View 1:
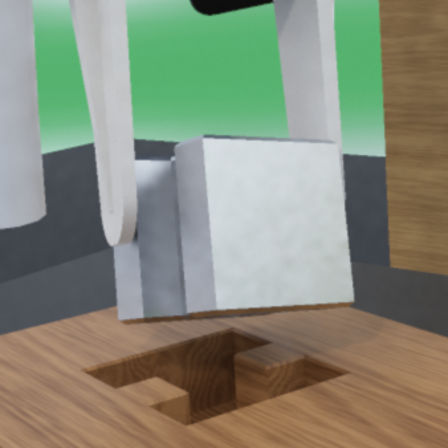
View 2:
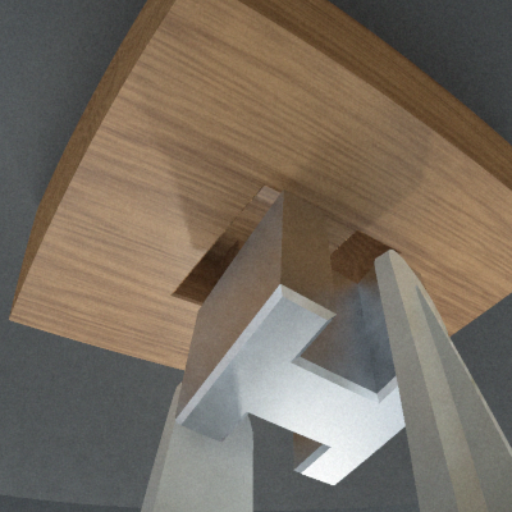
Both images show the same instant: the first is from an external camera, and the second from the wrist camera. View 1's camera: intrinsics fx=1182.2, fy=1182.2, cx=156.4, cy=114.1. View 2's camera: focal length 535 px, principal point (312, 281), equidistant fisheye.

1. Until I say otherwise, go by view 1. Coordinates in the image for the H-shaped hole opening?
(212, 371)
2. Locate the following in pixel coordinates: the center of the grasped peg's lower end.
(234, 316)
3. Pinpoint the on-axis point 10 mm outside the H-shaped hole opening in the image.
(209, 331)
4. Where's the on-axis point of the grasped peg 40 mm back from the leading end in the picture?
(220, 154)
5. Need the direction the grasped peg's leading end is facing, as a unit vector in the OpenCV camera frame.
[0.07, 0.98, -0.19]
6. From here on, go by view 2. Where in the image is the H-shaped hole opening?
(285, 273)
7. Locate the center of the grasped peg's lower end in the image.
(307, 289)
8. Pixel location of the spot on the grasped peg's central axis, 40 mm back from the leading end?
(312, 405)
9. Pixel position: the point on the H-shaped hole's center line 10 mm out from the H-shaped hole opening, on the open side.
(289, 302)
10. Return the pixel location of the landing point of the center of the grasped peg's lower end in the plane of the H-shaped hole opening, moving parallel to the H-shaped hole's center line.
(301, 255)
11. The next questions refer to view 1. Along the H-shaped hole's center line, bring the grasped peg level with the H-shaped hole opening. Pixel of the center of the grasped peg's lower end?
(237, 362)
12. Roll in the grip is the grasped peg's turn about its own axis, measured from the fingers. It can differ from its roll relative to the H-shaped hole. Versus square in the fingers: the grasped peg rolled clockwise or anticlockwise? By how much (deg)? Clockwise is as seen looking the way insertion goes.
Anticlockwise, 18 degrees
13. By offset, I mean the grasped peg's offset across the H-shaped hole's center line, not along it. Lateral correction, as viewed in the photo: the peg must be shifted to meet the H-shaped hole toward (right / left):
Left
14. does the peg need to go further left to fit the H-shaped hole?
yes
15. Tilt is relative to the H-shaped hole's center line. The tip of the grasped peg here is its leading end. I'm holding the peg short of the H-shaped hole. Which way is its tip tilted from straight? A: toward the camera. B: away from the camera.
A
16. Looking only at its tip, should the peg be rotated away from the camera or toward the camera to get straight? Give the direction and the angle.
Away from the camera, 18°
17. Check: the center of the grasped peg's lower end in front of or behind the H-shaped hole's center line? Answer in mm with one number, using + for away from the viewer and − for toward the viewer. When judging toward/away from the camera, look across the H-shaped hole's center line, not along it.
5.1
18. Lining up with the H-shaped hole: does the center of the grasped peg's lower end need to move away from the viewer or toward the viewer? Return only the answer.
Toward
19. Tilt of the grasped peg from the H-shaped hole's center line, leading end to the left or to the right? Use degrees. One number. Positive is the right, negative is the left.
1
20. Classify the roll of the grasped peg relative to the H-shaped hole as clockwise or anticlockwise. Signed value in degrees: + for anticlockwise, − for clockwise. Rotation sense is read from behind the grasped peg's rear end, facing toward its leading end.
3
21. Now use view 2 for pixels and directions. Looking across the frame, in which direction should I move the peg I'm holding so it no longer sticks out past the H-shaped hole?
To the left.
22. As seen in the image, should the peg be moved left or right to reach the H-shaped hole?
Left
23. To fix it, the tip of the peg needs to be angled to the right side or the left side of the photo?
It needs to be angled to the left side.
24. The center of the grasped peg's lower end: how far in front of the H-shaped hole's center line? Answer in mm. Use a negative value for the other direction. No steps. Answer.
6.3
